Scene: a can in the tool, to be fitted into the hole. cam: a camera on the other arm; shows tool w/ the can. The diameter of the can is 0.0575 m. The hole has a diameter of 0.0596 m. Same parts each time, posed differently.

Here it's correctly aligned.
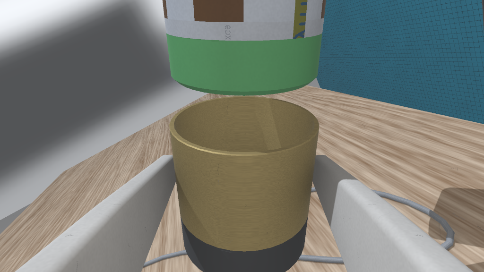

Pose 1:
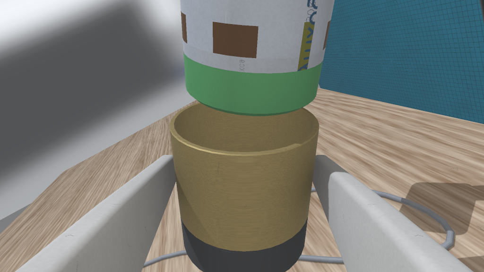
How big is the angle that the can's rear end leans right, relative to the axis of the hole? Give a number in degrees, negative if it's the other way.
3

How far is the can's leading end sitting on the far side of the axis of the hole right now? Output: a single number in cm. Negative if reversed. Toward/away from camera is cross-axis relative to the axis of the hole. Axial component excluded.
1.03

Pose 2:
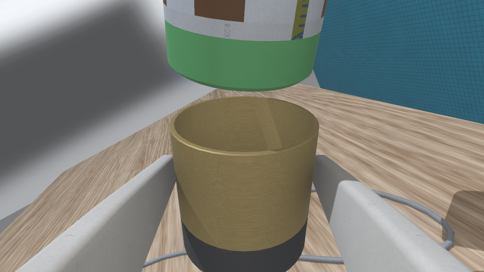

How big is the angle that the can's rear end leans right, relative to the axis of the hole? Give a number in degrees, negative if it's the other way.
4

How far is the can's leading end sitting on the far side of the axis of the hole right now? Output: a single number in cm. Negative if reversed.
0.29

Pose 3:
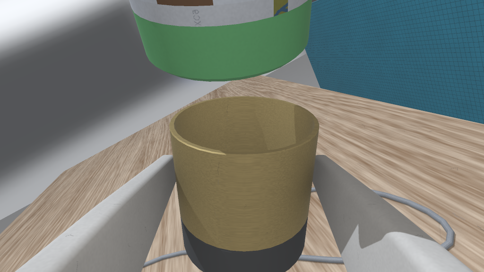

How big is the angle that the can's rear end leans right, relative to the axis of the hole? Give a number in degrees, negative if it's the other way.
-4

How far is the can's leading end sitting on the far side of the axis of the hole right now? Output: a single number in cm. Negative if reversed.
-0.59

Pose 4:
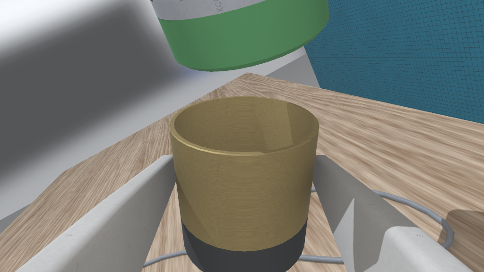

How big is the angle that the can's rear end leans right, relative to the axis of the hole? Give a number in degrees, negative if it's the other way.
-14

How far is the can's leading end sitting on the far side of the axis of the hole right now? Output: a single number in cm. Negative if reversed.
-0.24

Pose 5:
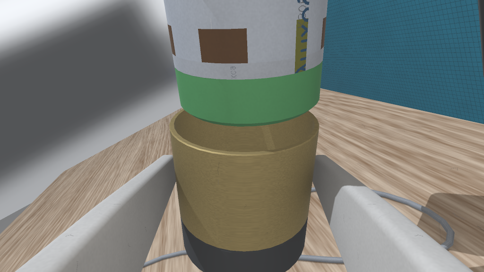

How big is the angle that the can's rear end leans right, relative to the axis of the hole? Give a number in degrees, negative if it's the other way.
-3

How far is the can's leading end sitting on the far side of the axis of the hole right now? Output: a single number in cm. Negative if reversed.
0.13

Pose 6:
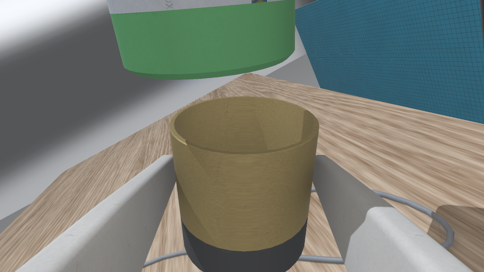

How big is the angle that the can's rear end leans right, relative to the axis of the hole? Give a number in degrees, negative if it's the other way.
-4

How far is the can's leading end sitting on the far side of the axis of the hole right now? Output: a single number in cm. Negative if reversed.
-1.25

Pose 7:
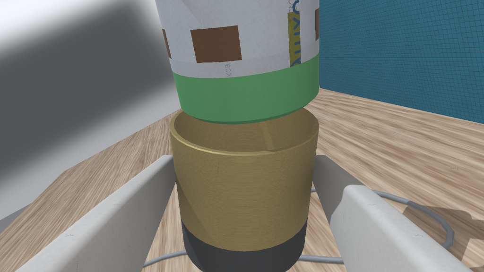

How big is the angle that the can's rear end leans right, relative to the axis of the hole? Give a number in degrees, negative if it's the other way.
-7

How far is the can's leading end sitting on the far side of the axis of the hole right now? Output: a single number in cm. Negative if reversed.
0.17
